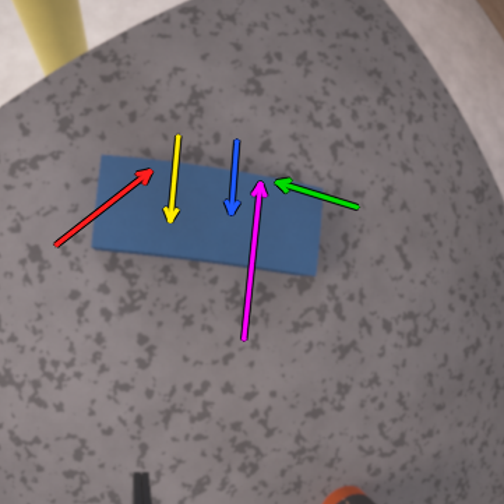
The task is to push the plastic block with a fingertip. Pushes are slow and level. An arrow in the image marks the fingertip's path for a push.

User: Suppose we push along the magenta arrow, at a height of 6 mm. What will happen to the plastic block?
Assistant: It slides, and turns counterclockwise by about 40° (seen from above).
